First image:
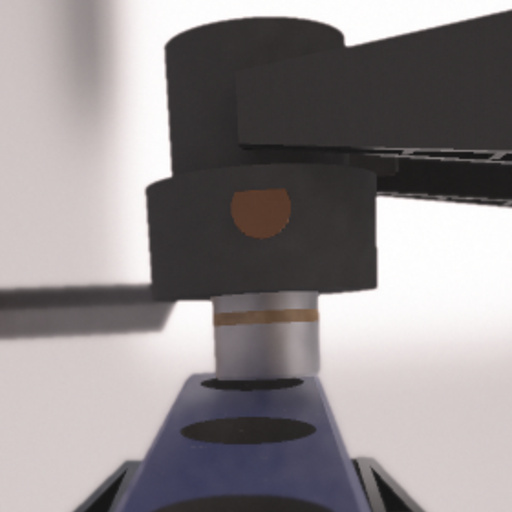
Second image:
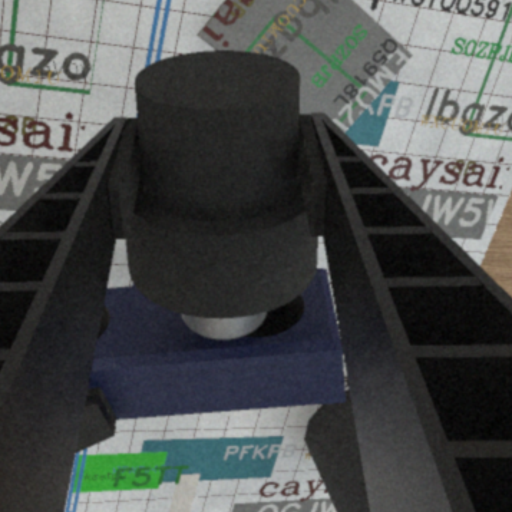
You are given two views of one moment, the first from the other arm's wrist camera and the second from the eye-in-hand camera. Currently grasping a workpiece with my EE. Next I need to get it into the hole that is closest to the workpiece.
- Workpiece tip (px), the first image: (268, 377)
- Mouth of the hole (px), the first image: (252, 382)
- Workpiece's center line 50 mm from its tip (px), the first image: (254, 58)
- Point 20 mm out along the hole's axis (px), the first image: (250, 265)
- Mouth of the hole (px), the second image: (261, 307)
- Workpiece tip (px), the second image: (223, 312)
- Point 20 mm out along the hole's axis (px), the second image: (251, 229)
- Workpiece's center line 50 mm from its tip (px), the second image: (217, 86)
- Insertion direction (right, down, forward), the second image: [0.14, 0.87, 0.48]
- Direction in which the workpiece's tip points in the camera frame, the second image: [0.04, 0.89, 0.46]
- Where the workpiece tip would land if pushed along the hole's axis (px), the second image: (225, 319)
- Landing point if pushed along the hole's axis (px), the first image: (268, 389)
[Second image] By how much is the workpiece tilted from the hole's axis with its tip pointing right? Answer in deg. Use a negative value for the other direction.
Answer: -6
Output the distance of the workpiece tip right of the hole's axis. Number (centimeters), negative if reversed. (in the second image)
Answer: -0.79
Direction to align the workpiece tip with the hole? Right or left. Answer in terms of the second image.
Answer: Right
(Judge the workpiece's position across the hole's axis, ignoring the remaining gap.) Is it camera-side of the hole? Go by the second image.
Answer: Yes.
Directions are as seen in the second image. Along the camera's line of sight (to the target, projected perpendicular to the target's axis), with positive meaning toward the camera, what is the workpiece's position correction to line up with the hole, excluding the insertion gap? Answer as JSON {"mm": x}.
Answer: {"mm": -2.3}
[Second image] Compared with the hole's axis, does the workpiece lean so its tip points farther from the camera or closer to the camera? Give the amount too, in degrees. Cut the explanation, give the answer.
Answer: Closer, 1°
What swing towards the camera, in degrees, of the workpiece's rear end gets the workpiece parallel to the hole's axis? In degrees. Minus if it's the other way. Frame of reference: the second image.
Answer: 1
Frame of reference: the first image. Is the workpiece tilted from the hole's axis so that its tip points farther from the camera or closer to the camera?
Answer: Closer
